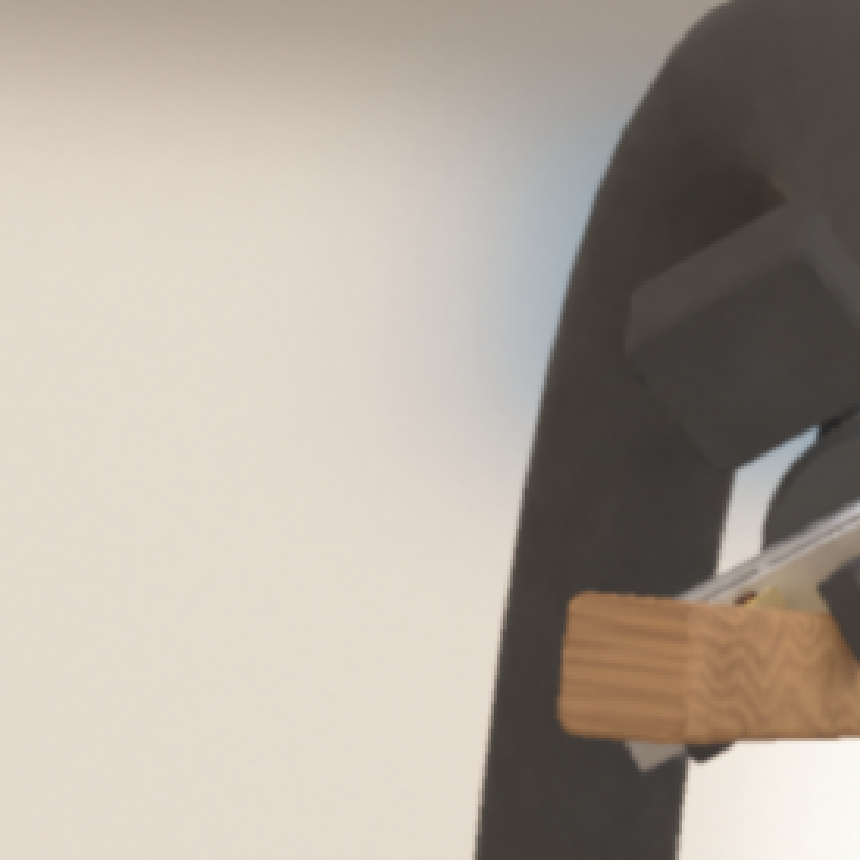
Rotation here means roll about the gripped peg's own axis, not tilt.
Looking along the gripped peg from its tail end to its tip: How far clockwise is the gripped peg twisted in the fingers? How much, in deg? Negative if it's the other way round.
-32
